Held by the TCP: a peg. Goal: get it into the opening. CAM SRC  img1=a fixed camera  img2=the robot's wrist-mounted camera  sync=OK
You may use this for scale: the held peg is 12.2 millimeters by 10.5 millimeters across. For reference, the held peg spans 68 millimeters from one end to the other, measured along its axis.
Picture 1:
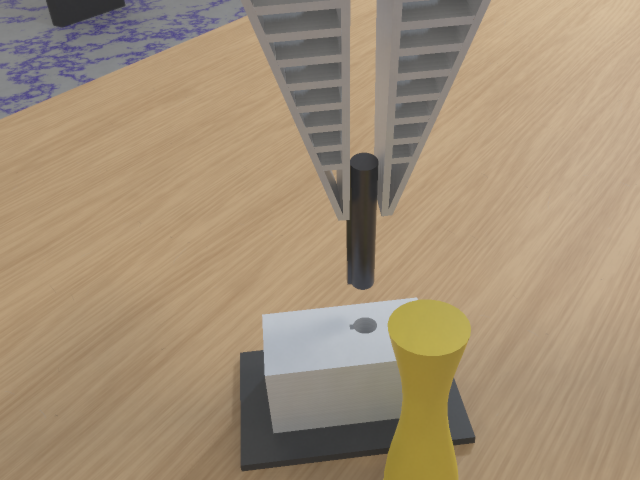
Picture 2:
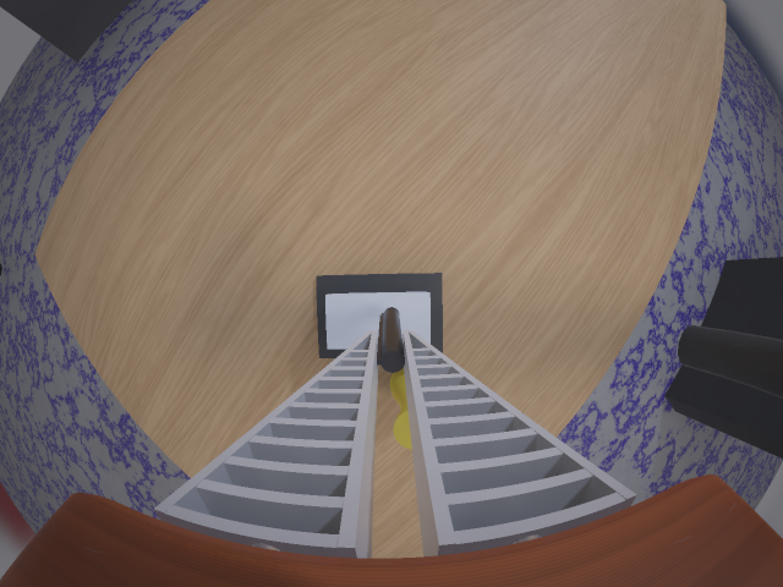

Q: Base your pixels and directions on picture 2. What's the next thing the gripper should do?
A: Swing the peg's tail end 11° up in the image, pivoting on its tip. Shift the peg 0.5 mm right and 1.3 mm down in the image. Then push it straight in.

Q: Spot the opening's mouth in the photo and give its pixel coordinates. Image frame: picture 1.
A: x=365, y=325

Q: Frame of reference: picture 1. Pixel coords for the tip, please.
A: x=362, y=280

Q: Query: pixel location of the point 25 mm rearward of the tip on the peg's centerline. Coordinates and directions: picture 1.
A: x=363, y=242

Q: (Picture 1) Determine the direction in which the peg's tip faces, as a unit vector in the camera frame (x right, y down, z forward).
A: [0.04, 0.69, 0.72]

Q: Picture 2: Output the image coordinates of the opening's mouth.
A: x=391, y=314

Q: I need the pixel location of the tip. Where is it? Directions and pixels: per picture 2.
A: x=391, y=316

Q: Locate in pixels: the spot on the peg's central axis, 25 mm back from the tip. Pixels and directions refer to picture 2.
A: x=391, y=329

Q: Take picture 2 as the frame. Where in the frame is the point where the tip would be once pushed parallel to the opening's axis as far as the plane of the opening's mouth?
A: x=390, y=313

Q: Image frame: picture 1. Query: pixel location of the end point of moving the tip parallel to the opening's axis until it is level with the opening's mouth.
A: x=363, y=323

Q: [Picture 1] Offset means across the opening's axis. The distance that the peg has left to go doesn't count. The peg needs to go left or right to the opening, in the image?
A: Right

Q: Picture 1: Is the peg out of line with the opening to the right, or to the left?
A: left

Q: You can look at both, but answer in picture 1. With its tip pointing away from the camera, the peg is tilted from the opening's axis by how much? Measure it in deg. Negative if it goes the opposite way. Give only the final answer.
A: 11
